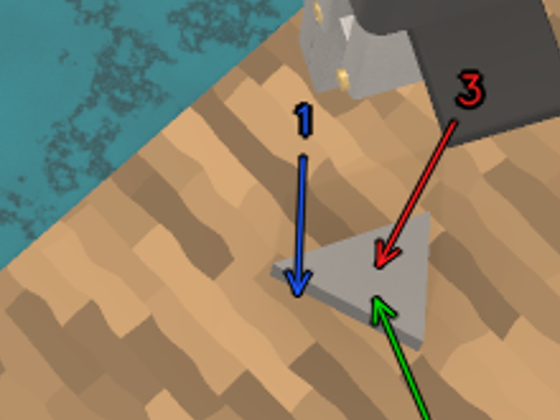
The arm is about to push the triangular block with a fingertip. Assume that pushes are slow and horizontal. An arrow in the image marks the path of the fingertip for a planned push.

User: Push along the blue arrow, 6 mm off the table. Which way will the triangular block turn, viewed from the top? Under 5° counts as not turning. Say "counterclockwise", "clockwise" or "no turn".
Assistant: counterclockwise
